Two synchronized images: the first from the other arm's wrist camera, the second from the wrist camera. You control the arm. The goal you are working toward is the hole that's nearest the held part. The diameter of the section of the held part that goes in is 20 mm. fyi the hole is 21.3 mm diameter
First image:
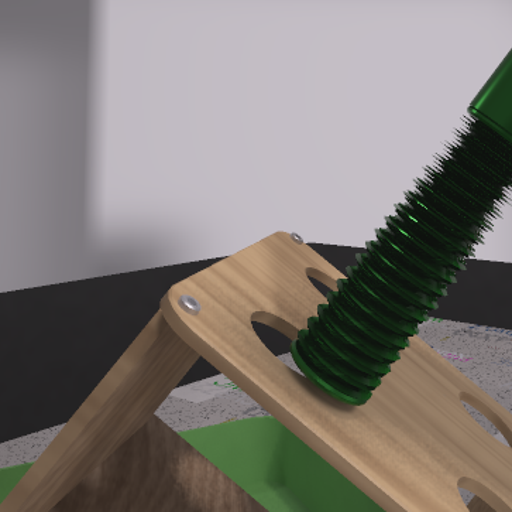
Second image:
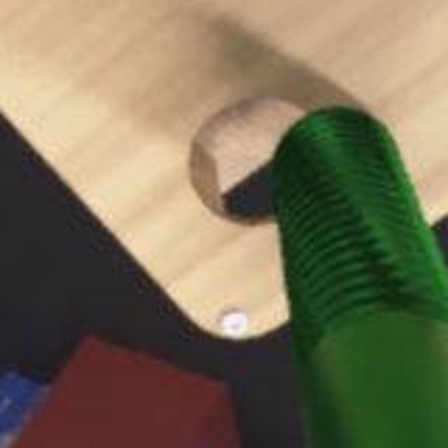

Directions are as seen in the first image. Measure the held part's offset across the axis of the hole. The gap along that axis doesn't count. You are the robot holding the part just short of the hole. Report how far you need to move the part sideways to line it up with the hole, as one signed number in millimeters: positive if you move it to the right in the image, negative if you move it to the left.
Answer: -9.5 mm
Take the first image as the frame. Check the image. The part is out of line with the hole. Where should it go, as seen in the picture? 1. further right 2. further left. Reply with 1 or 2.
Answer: 2
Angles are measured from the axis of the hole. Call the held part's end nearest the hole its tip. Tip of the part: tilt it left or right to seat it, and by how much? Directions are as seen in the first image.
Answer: Left by 2°
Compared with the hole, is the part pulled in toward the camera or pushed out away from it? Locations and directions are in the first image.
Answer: Pulled in
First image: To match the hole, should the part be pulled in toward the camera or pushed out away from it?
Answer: Pushed out
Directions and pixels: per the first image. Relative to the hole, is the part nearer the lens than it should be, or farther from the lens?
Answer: Nearer
